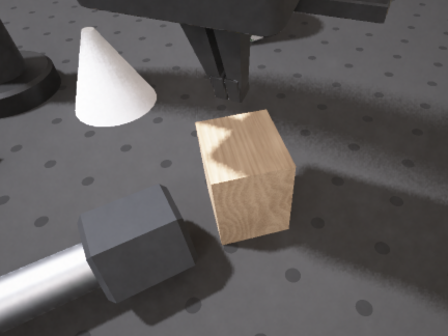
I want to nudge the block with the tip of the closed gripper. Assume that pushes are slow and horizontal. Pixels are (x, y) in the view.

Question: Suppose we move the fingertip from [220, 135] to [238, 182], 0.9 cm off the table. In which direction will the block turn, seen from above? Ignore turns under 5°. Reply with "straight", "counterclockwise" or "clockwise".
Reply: straight
